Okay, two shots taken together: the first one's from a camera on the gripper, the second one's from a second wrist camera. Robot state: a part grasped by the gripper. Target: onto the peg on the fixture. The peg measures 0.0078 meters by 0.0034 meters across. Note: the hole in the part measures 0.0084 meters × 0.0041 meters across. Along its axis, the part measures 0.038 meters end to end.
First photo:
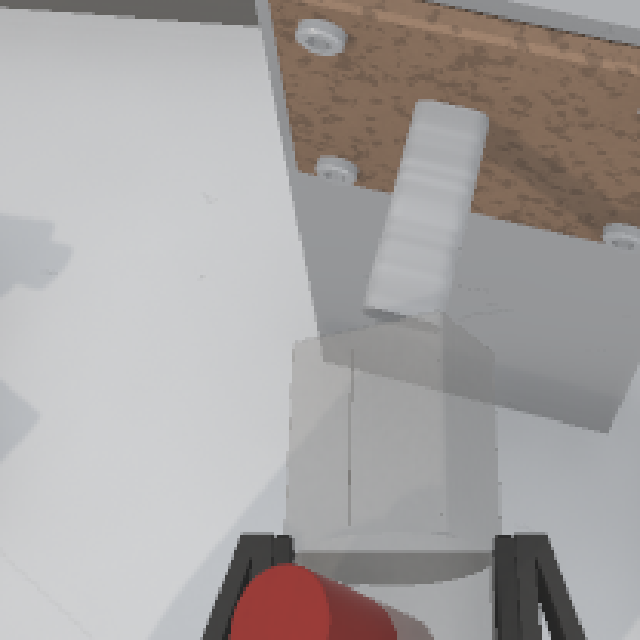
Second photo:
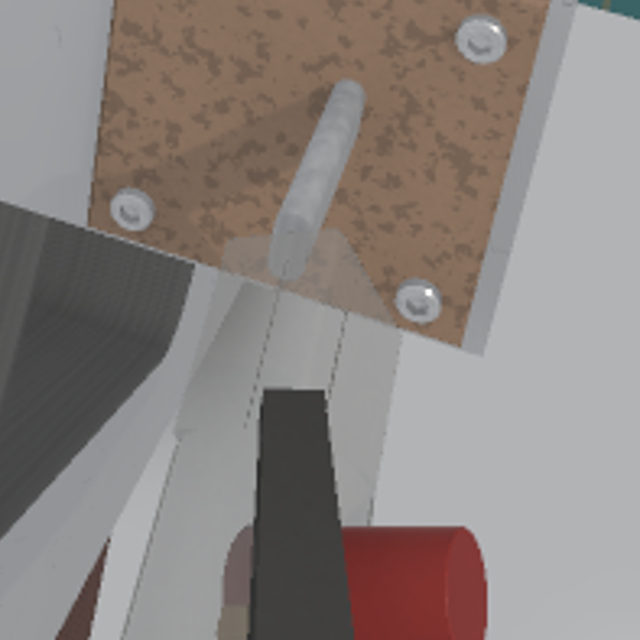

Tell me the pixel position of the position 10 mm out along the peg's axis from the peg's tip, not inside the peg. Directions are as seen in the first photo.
[375, 427]

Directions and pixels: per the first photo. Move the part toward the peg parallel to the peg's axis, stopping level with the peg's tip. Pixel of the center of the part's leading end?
[403, 309]

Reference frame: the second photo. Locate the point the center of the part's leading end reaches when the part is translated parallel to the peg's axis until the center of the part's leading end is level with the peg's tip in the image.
[326, 261]

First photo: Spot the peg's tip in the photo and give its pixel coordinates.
[401, 320]

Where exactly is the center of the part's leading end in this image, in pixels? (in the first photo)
[393, 346]

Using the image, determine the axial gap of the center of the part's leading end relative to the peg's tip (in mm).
3.5

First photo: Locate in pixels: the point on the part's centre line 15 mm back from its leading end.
[393, 520]

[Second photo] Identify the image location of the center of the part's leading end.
[316, 287]

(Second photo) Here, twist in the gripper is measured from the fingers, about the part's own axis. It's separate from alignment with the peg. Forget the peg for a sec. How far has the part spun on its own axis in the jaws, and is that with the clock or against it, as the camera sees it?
28 degrees against the clock

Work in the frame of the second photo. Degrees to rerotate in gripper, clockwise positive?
+28°

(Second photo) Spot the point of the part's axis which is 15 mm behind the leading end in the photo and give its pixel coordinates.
[280, 447]

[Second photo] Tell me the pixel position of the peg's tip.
[288, 247]

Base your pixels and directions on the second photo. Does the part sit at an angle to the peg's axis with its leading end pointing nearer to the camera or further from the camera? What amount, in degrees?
13° nearer

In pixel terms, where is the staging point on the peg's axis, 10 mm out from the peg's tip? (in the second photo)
[257, 323]

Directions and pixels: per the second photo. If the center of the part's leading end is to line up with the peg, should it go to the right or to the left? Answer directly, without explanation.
left

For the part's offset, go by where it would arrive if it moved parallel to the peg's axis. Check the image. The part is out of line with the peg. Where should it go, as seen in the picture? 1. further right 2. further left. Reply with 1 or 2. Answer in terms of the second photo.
2

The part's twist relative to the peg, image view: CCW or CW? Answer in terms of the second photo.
CCW

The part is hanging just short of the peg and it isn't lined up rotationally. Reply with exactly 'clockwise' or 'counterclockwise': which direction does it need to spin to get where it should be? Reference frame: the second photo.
clockwise
